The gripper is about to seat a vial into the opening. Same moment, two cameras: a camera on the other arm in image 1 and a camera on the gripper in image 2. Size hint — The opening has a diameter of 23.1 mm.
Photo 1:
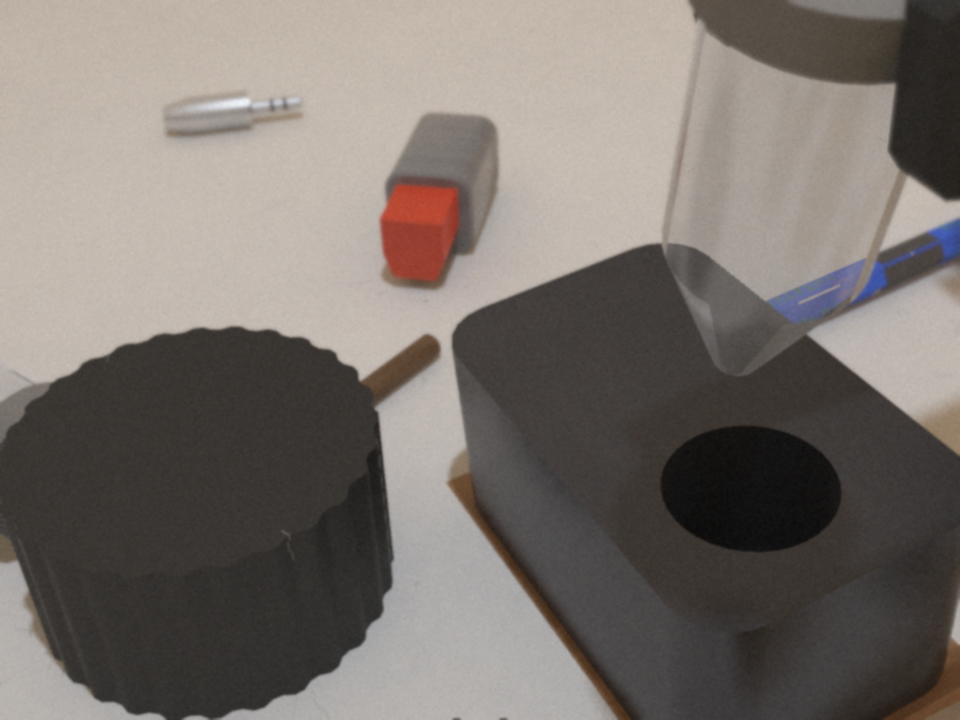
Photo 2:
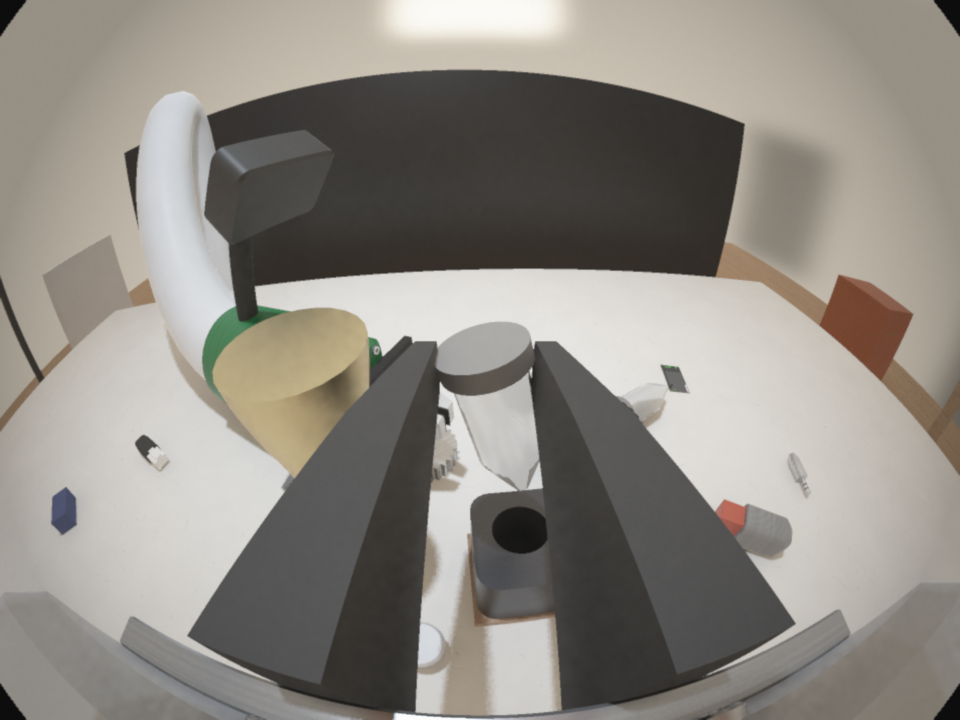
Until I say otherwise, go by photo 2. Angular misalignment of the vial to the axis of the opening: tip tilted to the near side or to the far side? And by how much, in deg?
Far side, 3°
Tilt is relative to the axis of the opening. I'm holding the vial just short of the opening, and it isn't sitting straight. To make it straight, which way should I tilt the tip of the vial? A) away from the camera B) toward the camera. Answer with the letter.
B
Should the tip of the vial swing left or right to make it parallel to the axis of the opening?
Left
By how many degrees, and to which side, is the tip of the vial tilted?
14° to the right
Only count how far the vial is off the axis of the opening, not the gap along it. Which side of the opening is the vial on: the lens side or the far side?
the far side
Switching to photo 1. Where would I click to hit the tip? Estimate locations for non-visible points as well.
[735, 357]
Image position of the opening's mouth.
[749, 485]
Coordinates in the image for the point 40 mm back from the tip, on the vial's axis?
[807, 91]
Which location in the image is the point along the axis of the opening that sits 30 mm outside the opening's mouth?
[759, 301]
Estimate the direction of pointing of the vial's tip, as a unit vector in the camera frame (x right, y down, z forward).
[0.00, 0.60, 0.80]
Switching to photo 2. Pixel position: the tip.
[521, 484]
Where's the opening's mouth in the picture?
[520, 529]
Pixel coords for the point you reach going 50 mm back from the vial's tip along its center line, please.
[488, 370]
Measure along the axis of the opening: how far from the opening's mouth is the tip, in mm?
24.1 mm
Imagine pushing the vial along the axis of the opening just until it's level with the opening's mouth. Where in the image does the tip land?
[516, 521]
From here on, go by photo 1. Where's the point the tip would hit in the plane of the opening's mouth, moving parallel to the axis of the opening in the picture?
[730, 501]
